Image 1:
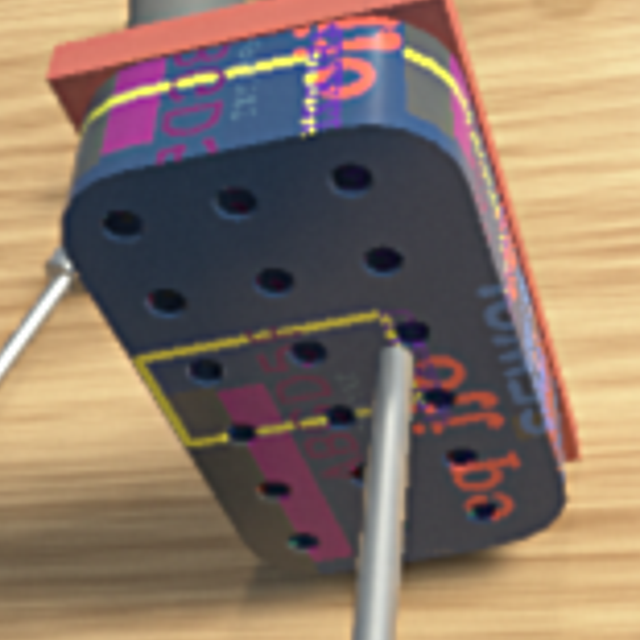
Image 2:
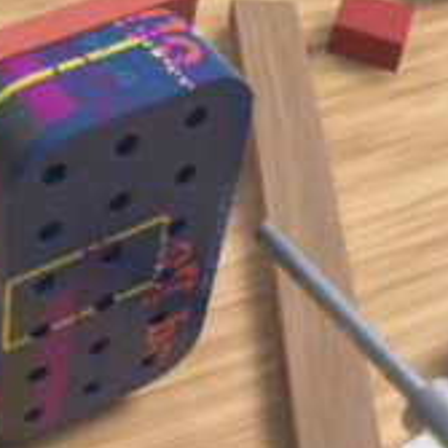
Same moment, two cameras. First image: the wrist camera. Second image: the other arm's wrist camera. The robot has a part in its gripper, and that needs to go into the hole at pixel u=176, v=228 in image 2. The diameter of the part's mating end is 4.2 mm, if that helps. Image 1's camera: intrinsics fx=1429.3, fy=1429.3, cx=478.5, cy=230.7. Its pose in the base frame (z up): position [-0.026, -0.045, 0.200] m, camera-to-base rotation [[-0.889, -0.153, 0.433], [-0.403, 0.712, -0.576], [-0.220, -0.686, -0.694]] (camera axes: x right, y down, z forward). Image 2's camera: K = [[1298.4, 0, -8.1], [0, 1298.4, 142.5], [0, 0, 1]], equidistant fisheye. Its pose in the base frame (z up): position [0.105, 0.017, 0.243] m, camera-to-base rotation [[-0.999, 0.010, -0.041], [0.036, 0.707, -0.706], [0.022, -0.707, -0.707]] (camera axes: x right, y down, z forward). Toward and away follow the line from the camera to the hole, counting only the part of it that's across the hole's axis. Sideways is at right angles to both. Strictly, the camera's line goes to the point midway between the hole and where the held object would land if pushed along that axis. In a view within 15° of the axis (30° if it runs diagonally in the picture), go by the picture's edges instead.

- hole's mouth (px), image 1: (412, 334)
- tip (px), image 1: (394, 360)
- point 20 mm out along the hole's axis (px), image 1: (414, 458)
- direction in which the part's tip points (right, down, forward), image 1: [0.01, -0.64, 0.77]
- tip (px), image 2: (262, 230)
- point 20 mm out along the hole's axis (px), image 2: (238, 301)
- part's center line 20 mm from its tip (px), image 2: (333, 304)
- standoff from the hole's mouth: 19.1 mm
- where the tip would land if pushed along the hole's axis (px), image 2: (198, 159)
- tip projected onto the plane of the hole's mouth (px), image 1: (394, 240)
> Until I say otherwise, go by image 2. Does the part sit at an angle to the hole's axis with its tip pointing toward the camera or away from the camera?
away
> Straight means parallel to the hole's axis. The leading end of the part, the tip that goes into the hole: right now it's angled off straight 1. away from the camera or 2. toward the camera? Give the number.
1
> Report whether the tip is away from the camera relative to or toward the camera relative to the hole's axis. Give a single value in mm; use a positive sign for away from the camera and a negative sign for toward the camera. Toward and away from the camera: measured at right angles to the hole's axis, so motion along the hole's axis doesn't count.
-13.4
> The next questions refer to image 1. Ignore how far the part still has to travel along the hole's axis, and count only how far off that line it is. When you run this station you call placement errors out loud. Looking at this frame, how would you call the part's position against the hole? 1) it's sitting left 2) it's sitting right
1
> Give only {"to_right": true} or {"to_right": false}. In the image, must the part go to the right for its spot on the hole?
{"to_right": true}
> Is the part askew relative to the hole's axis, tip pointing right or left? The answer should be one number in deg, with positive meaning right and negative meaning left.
3
